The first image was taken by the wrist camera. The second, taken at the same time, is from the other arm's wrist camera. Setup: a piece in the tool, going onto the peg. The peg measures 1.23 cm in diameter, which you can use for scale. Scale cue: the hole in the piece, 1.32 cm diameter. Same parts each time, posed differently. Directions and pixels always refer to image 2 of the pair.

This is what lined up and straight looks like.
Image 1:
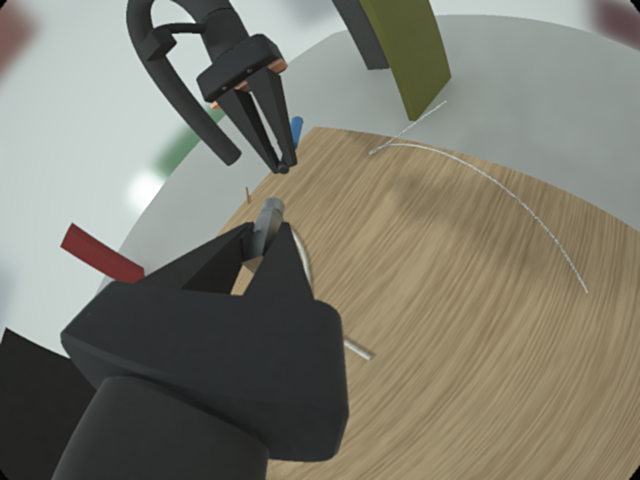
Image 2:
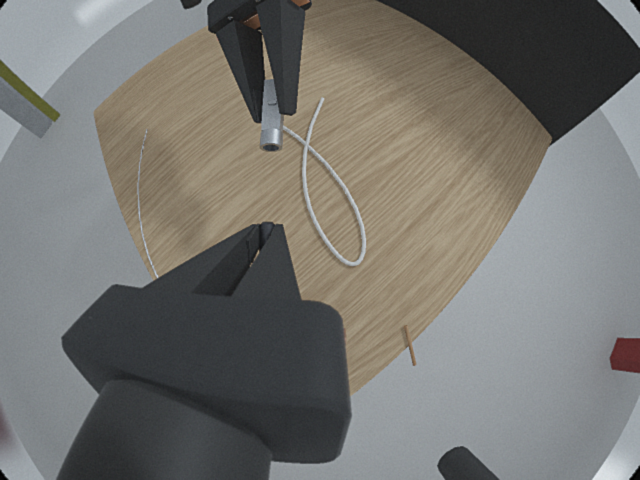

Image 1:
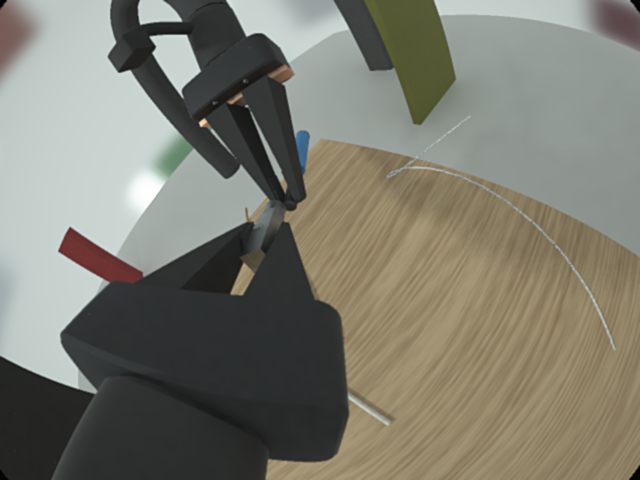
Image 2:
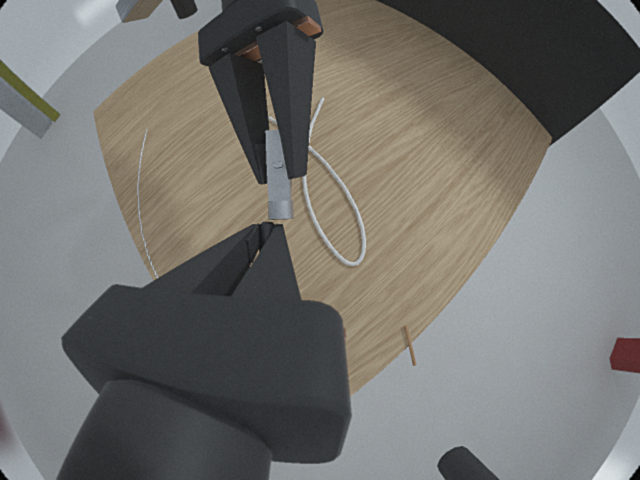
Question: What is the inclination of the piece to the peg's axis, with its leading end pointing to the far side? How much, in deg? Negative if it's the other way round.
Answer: +6.3
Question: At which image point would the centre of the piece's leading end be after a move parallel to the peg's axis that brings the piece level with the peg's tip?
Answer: (281, 221)
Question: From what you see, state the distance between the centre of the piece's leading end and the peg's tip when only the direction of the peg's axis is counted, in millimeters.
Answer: 1.3

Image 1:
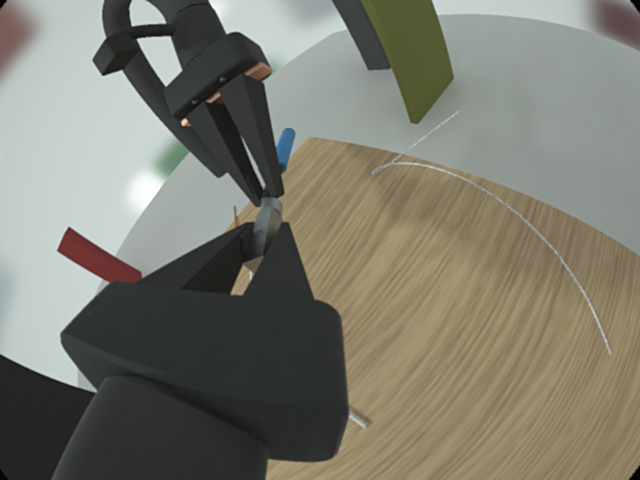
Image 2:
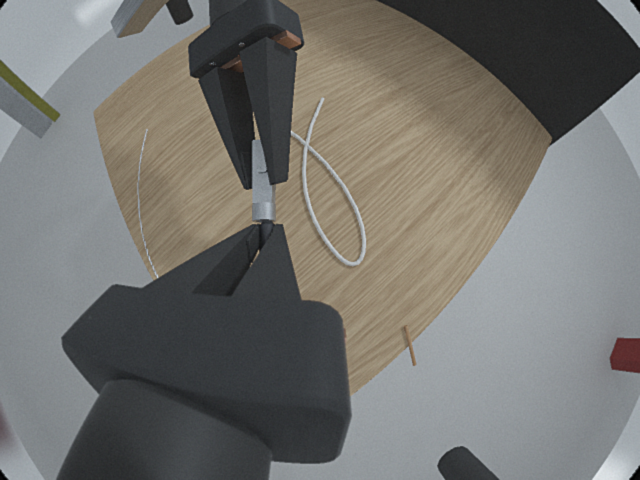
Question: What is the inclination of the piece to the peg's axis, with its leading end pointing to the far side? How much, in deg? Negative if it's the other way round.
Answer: -1.3
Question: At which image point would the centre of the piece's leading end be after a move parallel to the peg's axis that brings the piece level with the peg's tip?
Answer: (264, 222)
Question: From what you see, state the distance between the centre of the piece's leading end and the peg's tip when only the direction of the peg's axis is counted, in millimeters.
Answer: 1.0

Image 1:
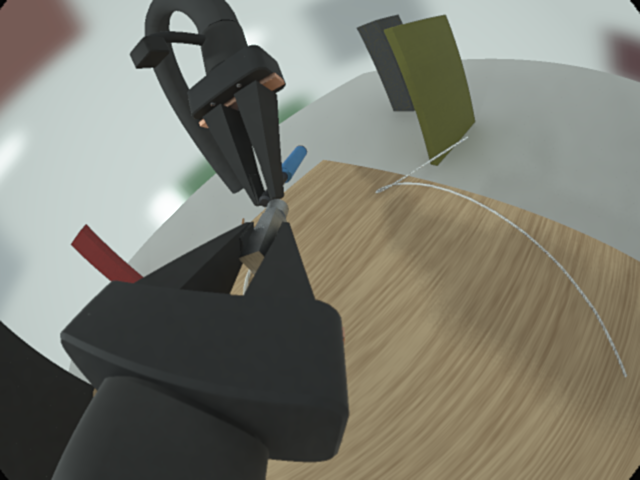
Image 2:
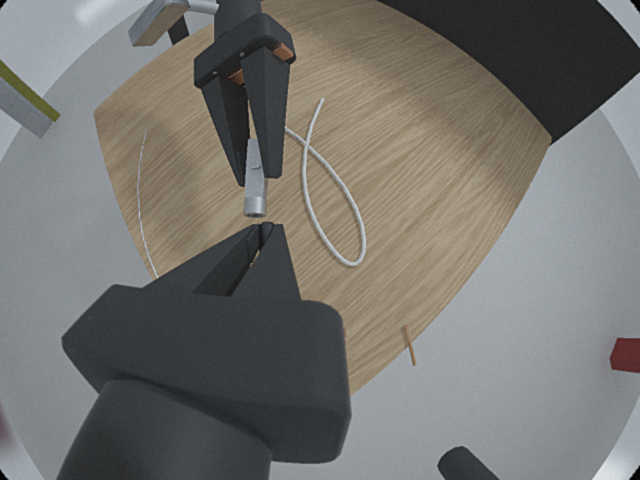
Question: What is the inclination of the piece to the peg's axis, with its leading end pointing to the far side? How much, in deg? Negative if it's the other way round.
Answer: -5.1
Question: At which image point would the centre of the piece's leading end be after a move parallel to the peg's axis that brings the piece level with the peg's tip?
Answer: (254, 223)
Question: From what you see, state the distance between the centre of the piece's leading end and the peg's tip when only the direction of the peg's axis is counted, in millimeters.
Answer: 6.0
